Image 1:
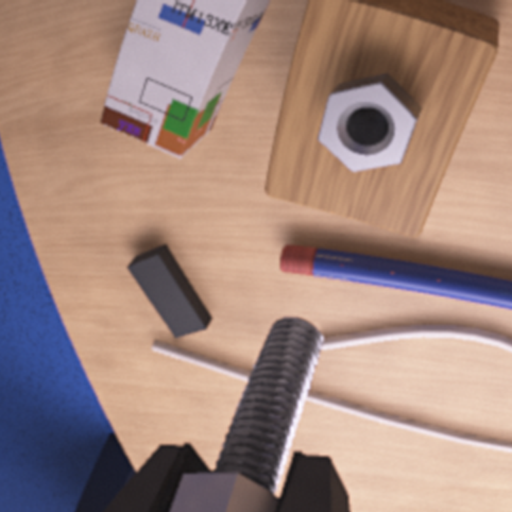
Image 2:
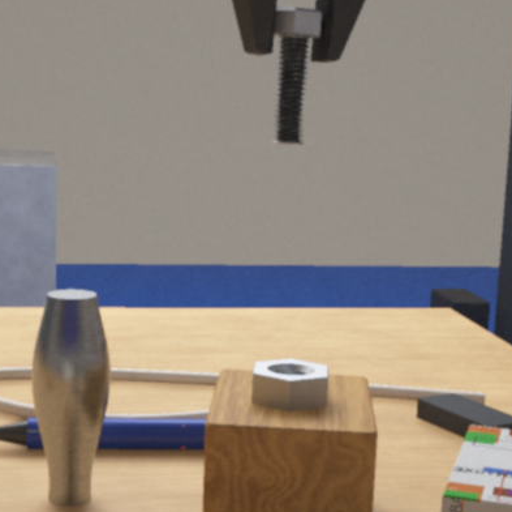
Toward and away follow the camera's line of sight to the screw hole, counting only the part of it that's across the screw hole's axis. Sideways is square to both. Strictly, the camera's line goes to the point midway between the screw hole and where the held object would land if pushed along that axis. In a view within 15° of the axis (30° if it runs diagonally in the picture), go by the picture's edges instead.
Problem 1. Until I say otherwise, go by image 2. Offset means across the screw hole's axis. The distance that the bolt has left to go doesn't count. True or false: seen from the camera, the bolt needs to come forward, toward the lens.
True

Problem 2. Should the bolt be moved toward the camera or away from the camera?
toward the camera

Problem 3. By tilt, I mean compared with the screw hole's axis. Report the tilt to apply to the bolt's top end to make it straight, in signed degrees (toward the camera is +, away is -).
+3°

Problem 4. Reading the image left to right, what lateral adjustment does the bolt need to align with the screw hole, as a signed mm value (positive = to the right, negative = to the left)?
+4.2 mm

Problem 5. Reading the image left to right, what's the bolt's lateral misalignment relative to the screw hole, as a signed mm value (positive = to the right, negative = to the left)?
-4.2 mm

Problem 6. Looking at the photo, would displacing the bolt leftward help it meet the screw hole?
No
